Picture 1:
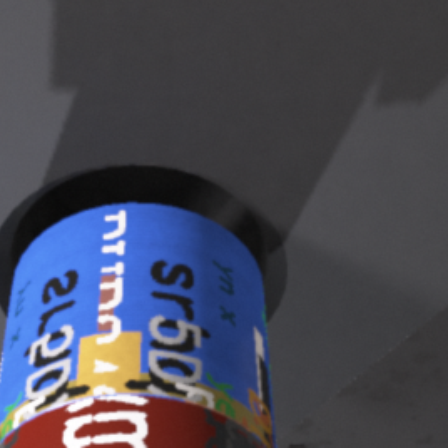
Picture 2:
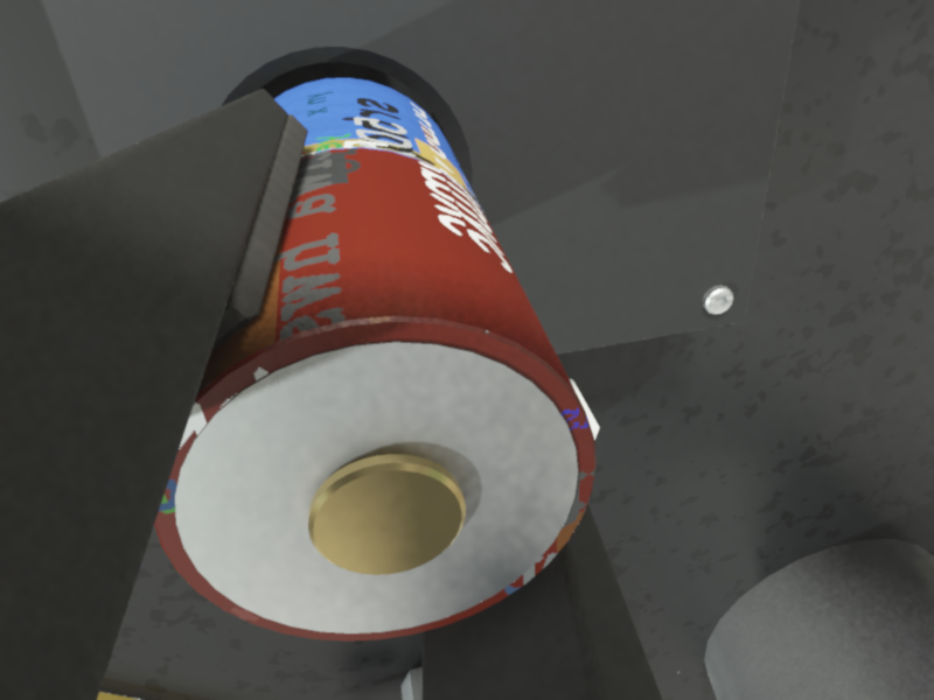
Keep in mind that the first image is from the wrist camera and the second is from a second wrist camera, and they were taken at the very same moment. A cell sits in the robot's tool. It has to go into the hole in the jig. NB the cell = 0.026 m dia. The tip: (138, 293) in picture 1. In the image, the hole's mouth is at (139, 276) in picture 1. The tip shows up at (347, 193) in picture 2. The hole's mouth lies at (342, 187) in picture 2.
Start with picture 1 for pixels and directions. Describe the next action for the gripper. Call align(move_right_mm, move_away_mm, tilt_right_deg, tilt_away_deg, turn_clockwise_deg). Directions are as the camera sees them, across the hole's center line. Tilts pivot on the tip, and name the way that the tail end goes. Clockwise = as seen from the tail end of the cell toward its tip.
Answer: align(0.0, 0.7, 0, 0, 0)
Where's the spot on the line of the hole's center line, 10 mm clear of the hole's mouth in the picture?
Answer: (136, 349)
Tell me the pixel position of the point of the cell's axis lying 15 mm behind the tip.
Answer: (134, 412)
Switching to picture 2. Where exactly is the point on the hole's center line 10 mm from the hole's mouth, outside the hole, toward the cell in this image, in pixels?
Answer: (345, 221)
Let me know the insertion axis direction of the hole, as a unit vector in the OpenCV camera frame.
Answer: [-0.18, -0.55, 0.82]
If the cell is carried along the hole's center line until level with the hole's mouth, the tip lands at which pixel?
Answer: (346, 184)
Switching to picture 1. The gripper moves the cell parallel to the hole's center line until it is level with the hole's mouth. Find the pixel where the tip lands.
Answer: (139, 271)
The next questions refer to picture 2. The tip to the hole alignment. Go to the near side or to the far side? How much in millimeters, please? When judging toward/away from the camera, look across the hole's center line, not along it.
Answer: far side, 0.4 mm
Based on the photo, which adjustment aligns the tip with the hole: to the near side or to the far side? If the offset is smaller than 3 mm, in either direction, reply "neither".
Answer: neither
